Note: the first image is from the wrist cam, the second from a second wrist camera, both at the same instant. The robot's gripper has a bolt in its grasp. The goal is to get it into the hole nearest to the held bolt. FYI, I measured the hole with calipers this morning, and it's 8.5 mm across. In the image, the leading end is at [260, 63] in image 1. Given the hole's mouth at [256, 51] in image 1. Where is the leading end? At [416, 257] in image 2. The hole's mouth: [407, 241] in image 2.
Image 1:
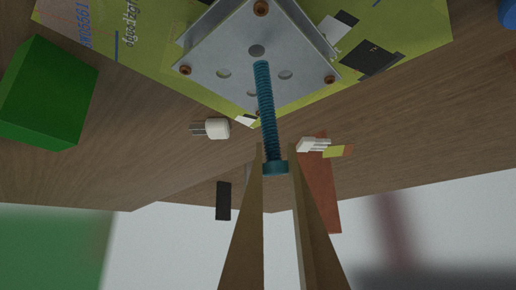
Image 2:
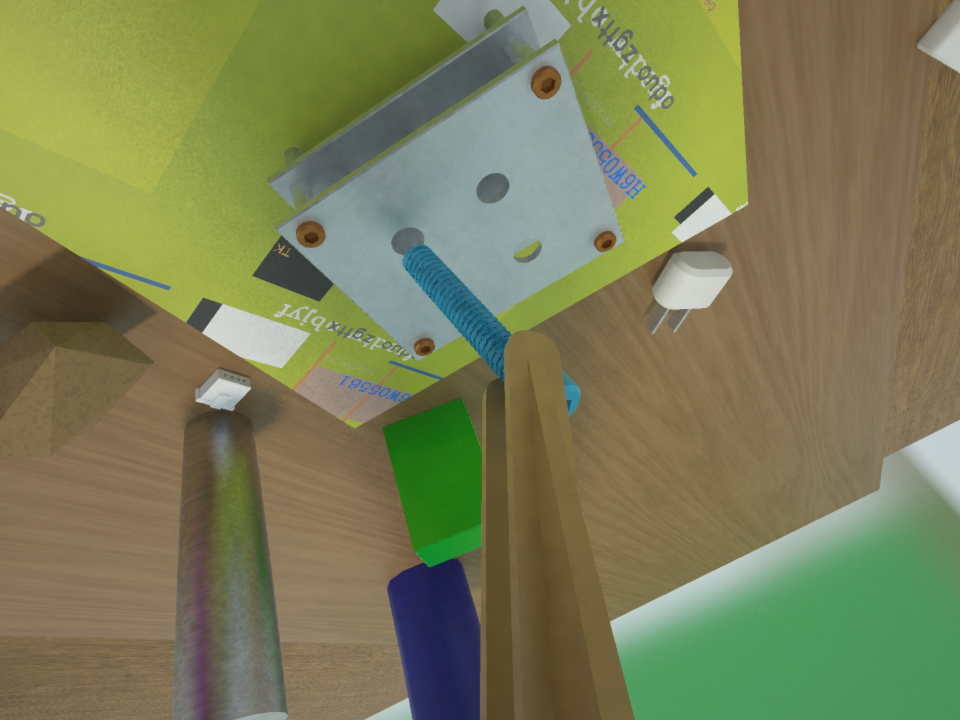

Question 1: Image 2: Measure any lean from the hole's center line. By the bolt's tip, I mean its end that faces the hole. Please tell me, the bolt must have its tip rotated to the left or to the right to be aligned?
To the right.
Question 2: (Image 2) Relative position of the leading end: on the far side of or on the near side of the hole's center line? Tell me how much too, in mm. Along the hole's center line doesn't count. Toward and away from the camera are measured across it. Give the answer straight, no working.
1.6 mm to the near side
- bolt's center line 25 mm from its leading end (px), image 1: [267, 113]
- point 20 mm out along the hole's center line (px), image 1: [257, 83]
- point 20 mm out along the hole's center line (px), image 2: [428, 295]
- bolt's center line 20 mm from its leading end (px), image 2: [460, 306]
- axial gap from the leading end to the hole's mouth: 8.4 mm
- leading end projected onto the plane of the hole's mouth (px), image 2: [407, 235]
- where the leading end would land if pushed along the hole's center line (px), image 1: [260, 50]
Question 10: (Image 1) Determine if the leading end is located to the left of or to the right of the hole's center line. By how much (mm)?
1.7 mm right
